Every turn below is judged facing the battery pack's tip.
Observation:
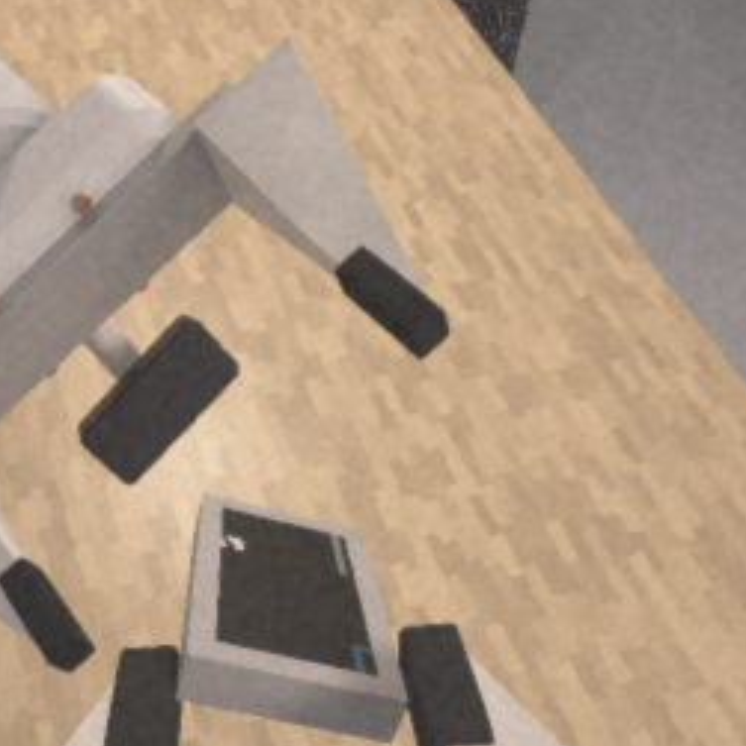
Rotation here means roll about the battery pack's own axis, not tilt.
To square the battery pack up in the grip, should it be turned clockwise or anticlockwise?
clockwise
